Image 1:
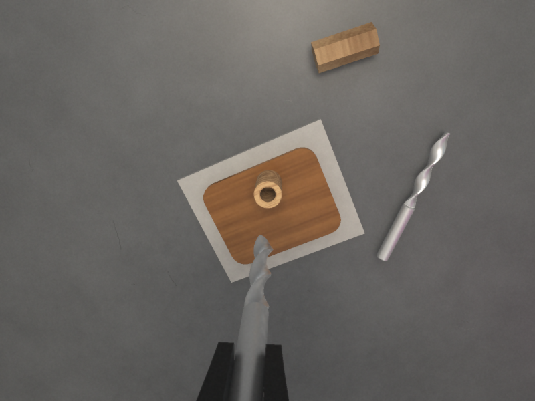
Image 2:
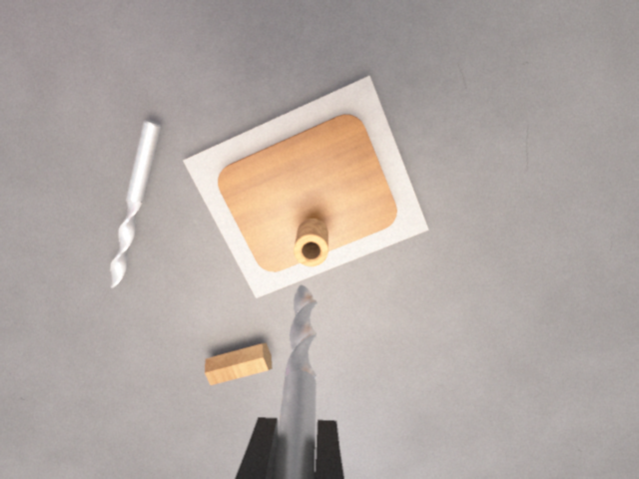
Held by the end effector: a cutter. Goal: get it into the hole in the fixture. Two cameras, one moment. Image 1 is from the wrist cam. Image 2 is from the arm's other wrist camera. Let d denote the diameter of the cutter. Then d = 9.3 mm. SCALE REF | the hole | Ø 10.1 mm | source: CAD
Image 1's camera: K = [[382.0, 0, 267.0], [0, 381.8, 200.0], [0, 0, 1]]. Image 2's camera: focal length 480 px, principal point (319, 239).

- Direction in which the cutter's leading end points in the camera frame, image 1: [0.04, -0.33, 0.94]
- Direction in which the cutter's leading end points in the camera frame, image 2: [0.00, -0.33, 0.94]
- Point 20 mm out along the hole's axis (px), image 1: (266, 205)
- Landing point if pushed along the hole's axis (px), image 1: (267, 201)
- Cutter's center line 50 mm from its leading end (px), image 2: (301, 367)
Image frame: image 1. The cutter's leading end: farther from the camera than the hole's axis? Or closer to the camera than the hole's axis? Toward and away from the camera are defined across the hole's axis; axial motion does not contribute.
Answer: Farther
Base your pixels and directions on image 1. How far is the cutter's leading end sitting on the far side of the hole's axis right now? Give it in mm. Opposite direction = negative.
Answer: 5
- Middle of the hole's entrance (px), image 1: (267, 195)
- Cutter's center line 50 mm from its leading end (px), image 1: (257, 300)
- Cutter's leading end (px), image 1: (264, 242)
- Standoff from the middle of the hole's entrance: 60 mm
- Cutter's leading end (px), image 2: (306, 294)
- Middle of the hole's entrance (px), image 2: (311, 251)
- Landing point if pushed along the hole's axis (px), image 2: (310, 242)
